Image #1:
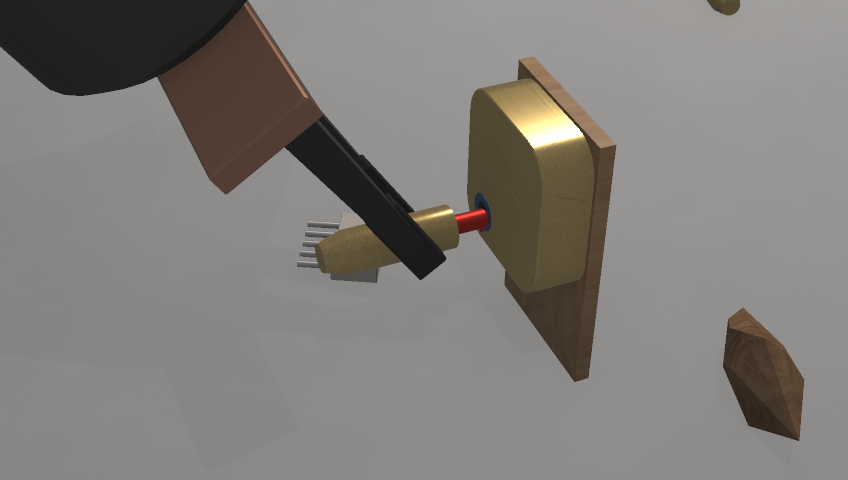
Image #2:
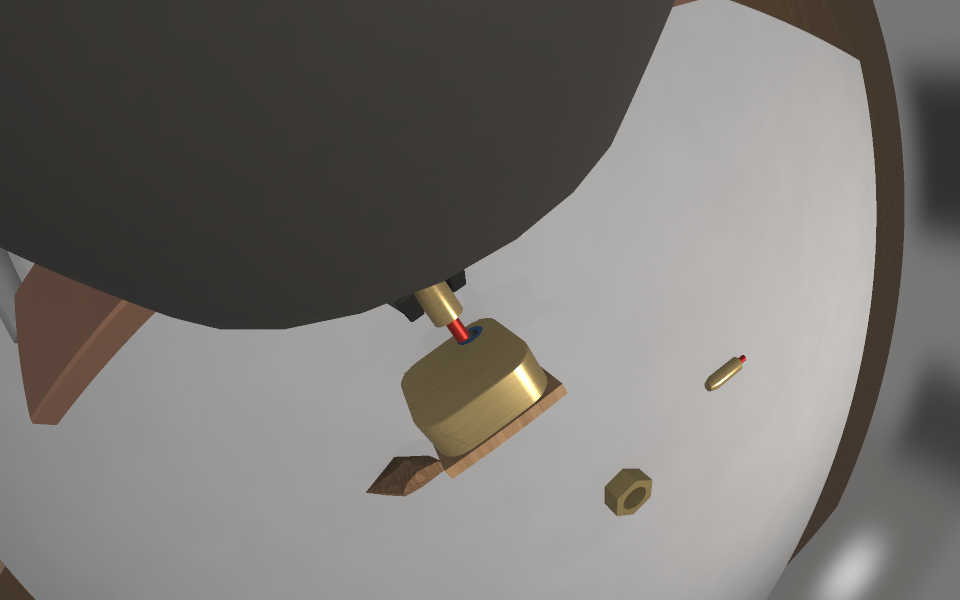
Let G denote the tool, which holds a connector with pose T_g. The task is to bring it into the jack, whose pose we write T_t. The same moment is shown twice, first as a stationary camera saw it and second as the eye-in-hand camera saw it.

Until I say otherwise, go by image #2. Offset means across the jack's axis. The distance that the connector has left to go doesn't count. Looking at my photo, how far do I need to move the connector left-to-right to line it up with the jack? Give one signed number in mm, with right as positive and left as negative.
+2.6 mm

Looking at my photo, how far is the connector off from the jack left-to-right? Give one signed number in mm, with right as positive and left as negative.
-2.6 mm

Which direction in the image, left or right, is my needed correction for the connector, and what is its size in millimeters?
Right, 2.6 mm
